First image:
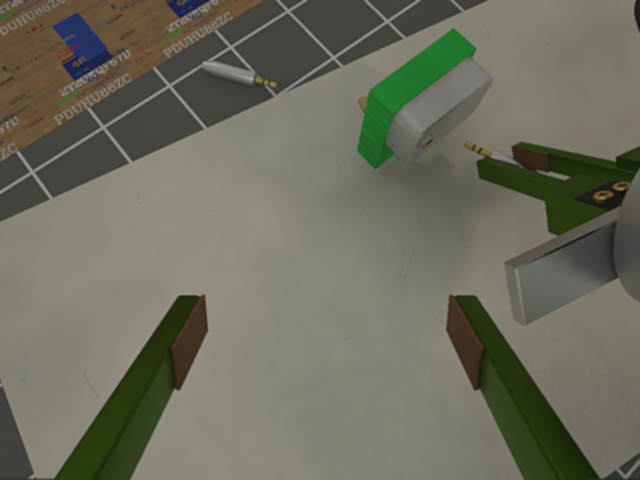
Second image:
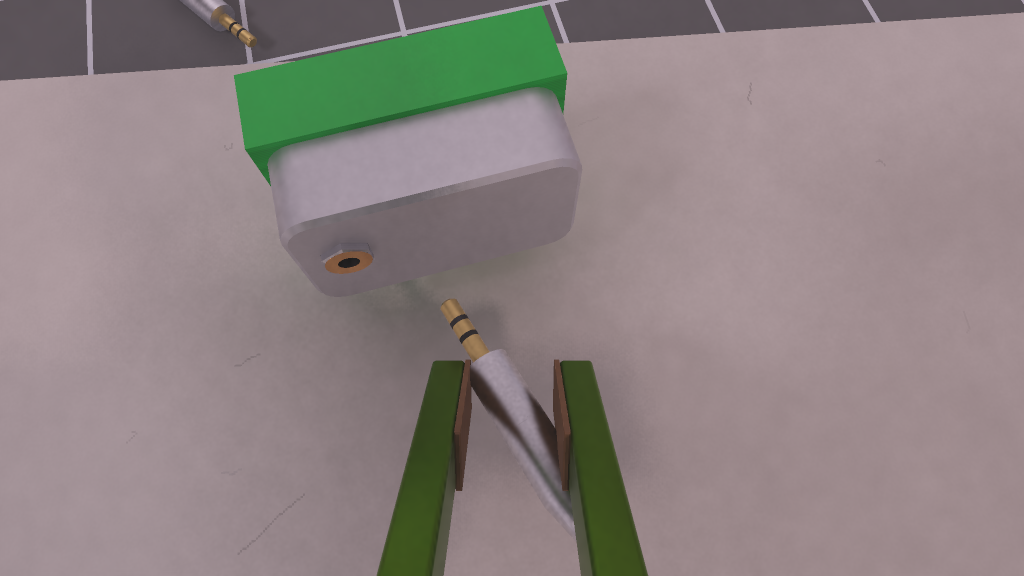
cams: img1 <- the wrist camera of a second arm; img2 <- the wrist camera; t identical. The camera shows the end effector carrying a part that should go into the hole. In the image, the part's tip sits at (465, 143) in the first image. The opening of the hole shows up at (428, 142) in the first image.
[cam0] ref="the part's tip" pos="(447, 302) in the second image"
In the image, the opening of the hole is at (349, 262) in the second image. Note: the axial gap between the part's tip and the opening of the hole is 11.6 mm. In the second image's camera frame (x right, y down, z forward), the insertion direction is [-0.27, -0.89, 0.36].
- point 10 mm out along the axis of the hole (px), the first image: (443, 156)
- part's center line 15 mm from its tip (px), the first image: (492, 157)
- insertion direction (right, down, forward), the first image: [-0.66, -0.73, 0.20]
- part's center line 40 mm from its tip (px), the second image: (566, 494)
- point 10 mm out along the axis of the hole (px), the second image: (359, 311)
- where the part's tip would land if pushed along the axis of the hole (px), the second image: (433, 247)
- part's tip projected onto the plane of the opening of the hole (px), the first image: (449, 127)
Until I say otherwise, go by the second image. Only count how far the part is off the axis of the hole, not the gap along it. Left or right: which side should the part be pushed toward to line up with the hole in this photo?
left
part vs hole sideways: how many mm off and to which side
16 mm, right
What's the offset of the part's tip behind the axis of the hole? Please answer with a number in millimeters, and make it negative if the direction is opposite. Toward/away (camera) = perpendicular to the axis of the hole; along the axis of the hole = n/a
1
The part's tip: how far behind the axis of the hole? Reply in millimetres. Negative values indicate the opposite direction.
1
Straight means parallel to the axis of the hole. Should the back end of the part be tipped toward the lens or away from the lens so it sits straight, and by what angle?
Away from the lens, 7°
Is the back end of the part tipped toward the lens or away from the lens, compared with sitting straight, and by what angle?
Toward the lens, 7°
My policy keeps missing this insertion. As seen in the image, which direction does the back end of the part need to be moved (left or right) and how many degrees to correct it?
Left, 15 degrees
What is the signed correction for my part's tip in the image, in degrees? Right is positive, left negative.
15°
